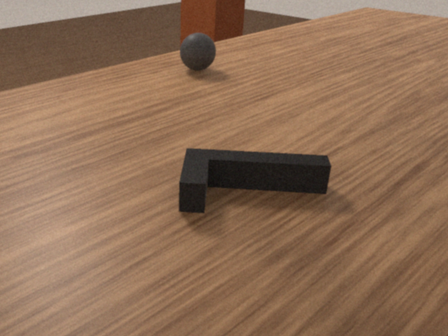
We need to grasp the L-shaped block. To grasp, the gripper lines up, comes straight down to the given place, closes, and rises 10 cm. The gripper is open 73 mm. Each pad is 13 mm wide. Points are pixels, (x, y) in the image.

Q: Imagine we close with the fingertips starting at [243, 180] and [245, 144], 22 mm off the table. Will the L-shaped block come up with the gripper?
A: Yes
